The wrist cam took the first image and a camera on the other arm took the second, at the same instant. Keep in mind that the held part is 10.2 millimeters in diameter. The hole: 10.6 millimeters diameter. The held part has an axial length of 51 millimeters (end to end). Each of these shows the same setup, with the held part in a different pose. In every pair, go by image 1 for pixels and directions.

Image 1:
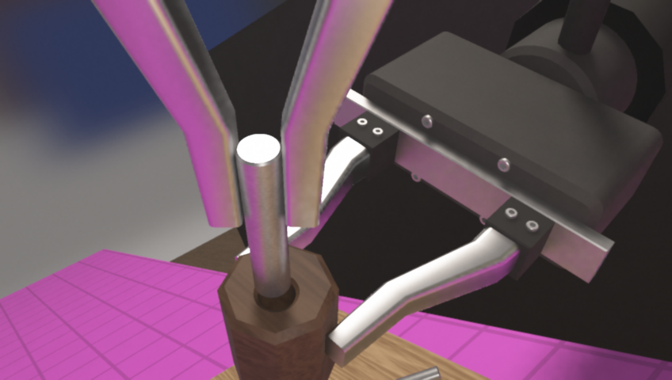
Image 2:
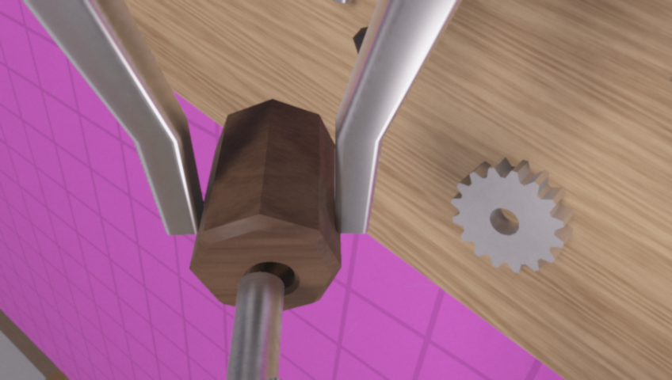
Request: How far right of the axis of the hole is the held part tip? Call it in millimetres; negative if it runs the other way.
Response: -0.8

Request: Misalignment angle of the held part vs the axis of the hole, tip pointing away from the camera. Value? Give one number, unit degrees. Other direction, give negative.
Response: 0
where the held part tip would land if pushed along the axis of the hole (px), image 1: [273, 286]

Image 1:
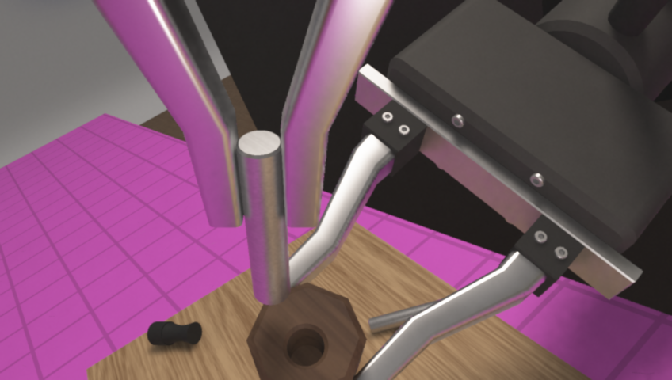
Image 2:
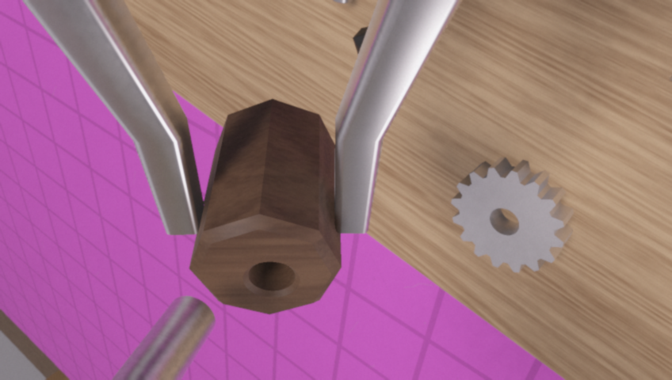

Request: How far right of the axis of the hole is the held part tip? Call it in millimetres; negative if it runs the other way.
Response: -9.3

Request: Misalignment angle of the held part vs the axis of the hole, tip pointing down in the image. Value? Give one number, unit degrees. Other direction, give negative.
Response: 21
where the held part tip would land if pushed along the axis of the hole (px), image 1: [274, 302]

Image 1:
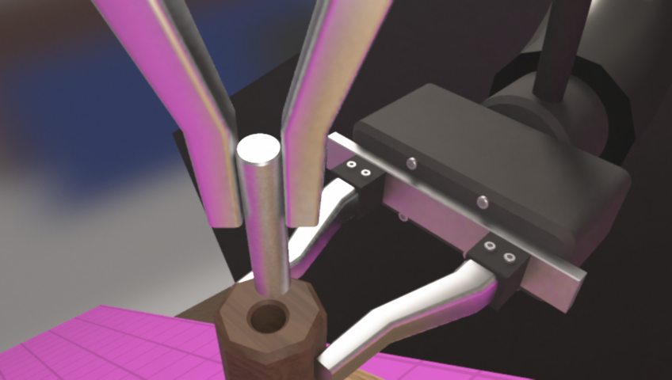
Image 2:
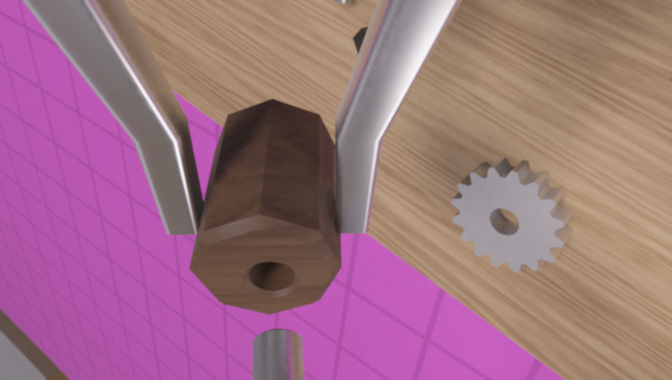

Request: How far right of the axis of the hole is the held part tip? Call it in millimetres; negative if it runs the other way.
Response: 2.1

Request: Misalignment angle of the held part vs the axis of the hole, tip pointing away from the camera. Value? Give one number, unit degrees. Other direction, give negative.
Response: 6
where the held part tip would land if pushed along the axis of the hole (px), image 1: [275, 319]

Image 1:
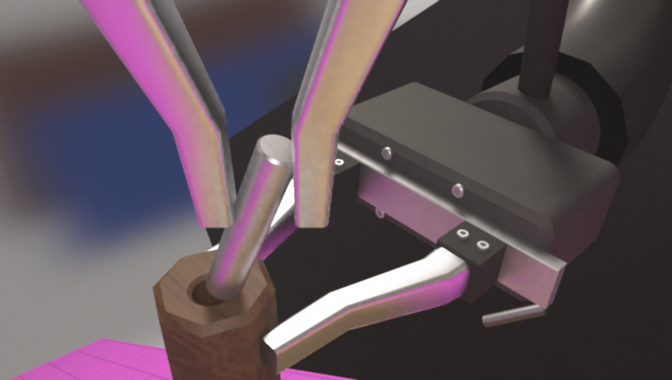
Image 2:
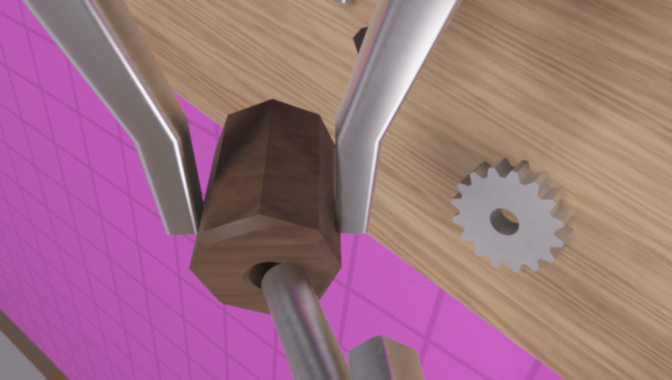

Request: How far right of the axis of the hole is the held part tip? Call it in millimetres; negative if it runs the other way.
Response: 3.5

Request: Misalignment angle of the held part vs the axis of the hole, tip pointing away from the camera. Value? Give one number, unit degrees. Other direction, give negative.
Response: 11
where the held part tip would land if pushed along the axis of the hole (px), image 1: [224, 290]

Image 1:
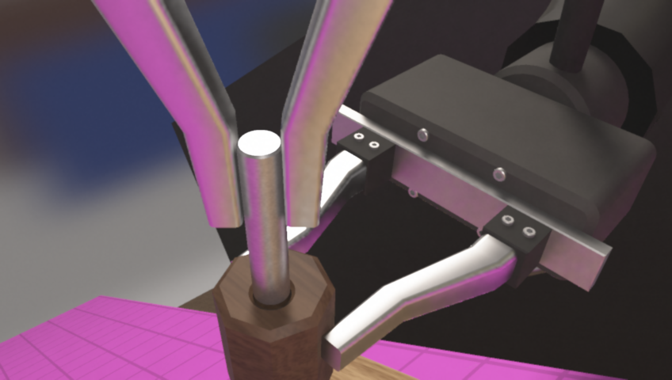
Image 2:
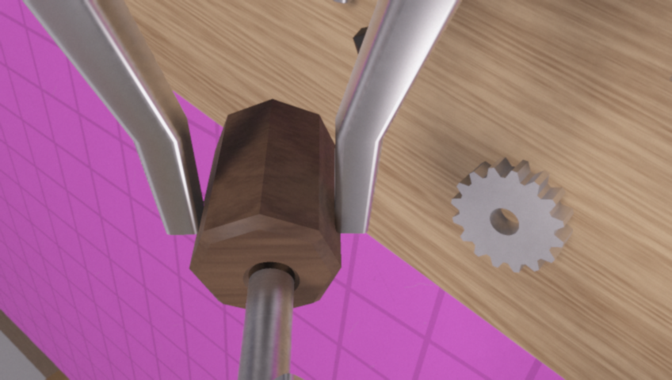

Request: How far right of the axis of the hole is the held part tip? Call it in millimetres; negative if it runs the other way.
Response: -0.1

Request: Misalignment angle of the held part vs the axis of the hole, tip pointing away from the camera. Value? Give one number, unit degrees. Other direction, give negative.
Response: 0
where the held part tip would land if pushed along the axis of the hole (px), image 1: [271, 291]

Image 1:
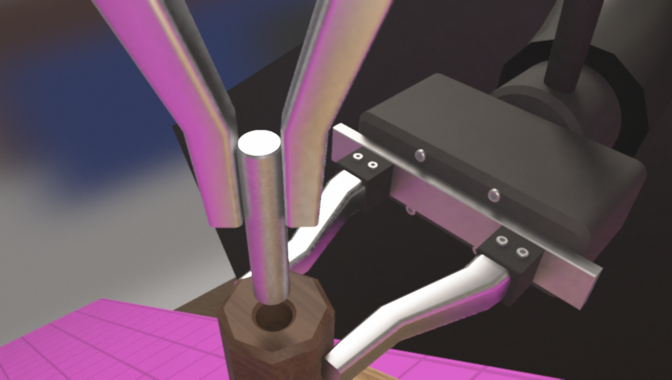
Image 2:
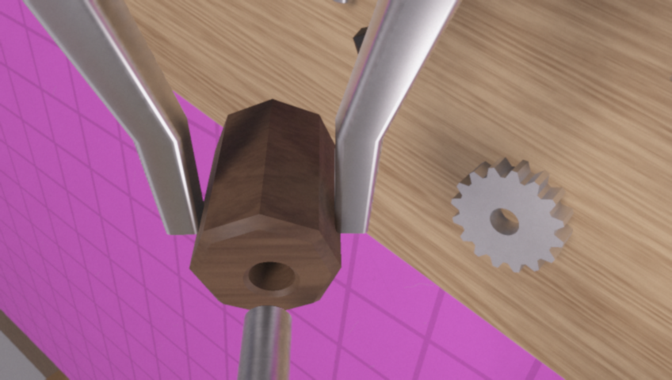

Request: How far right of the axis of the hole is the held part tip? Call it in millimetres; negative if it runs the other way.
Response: 0.0

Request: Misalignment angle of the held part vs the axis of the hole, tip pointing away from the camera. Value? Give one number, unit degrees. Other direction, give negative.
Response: 0
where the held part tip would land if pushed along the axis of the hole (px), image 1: [274, 313]
